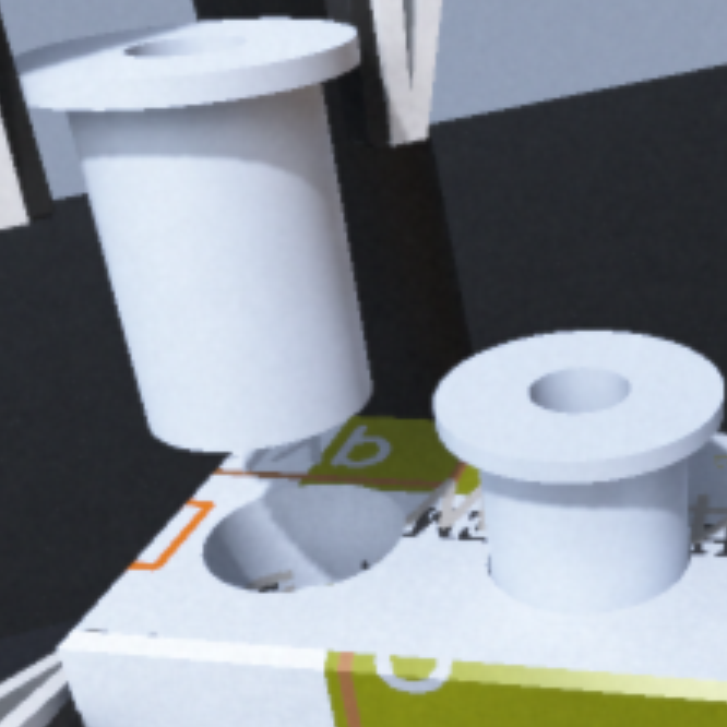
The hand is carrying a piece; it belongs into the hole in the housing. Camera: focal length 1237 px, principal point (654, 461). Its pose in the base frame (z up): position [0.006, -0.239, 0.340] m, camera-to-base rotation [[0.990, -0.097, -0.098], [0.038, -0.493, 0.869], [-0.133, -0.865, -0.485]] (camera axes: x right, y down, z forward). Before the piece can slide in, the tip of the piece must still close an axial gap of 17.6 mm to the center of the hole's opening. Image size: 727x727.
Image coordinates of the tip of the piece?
(262, 401)
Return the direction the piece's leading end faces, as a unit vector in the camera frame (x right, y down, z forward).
[0.04, 0.88, 0.47]
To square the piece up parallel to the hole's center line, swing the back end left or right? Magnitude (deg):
1° right
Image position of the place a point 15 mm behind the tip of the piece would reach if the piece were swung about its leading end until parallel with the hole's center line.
(229, 237)
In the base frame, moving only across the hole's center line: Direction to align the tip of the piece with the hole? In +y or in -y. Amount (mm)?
6 mm +y
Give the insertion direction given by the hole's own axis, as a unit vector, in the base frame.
[-0.11, 0.01, -0.99]
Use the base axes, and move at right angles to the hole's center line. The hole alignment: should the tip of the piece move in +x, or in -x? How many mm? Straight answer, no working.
1 mm -x
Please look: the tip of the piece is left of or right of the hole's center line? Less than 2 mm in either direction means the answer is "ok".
ok
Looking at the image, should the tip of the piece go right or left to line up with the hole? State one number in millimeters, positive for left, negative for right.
-1
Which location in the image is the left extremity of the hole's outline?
(202, 555)
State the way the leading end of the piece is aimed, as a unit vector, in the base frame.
[-0.09, -0.02, -1.00]
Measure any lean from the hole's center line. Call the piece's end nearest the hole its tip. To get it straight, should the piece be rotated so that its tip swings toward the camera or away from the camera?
Away from the camera
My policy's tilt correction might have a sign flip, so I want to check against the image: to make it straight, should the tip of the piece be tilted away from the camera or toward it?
The tip should be tilted away from the camera.
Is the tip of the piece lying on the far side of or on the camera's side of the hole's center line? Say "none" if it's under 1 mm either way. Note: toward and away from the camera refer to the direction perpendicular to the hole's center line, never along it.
Camera's side
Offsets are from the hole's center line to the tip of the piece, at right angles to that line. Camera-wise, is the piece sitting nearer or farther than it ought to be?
nearer
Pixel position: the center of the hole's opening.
(305, 534)
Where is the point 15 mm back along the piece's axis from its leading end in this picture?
(226, 235)
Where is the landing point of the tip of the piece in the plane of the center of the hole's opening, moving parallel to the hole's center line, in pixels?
(296, 567)
